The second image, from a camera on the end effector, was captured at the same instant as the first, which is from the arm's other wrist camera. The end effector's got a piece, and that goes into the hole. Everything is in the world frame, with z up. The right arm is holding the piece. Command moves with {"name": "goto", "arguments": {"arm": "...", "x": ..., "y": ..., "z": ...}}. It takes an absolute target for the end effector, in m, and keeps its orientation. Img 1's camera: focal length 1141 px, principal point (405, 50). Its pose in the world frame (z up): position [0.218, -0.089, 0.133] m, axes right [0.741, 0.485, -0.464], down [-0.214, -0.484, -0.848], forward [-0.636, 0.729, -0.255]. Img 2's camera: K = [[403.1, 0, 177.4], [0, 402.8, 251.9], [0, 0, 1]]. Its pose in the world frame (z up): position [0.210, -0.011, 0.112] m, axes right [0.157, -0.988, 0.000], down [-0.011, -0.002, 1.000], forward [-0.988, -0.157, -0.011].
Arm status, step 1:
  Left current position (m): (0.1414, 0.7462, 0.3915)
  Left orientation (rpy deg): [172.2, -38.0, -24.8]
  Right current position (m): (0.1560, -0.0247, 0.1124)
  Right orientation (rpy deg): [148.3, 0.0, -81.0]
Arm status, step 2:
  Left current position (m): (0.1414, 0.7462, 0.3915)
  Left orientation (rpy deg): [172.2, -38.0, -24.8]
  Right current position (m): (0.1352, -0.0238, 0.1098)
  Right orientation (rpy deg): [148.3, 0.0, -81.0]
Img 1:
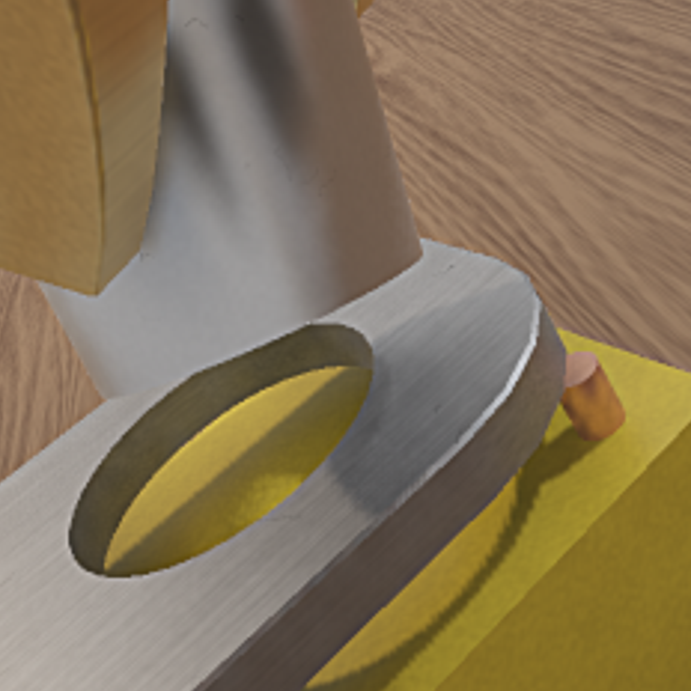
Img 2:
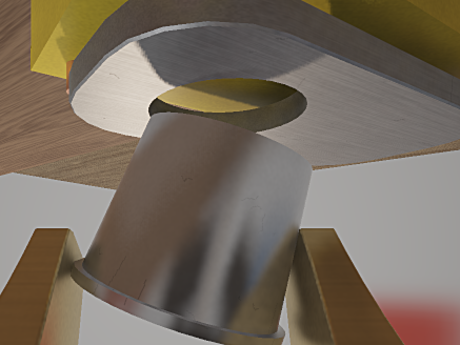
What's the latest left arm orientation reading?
[172.2, -38.0, -24.8]

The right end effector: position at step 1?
(0.1560, -0.0247, 0.1124)
